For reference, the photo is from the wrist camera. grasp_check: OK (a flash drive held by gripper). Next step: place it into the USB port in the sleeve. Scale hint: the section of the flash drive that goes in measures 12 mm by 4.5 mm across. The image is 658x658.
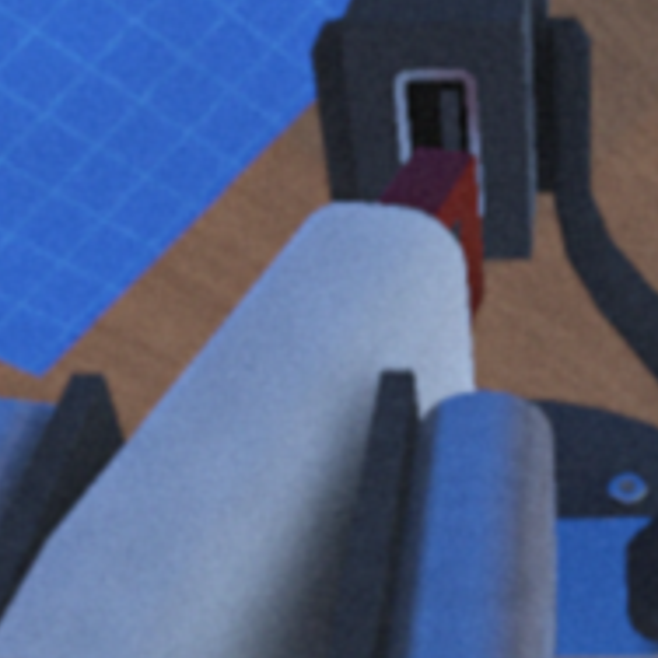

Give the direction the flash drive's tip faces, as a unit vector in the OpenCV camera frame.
[0.22, -0.47, 0.85]

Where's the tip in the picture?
(451, 223)

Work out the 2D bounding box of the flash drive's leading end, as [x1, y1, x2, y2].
[414, 145, 486, 297]

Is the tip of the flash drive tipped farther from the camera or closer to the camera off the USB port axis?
Closer

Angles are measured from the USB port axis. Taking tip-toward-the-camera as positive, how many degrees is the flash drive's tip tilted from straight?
4 degrees

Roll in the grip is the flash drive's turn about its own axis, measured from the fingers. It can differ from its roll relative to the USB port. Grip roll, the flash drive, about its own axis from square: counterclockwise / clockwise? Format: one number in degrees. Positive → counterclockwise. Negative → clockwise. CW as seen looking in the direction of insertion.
0

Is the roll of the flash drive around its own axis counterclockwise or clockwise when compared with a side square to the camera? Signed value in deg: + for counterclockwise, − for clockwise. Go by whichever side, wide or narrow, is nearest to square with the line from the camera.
30

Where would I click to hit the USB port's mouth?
(440, 150)

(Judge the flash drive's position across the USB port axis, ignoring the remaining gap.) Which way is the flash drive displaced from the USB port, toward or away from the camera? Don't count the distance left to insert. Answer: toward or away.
toward

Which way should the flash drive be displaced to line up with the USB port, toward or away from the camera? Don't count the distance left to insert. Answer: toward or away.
away

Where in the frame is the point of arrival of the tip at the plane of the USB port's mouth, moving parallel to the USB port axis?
(465, 141)

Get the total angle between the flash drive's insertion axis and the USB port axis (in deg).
13°
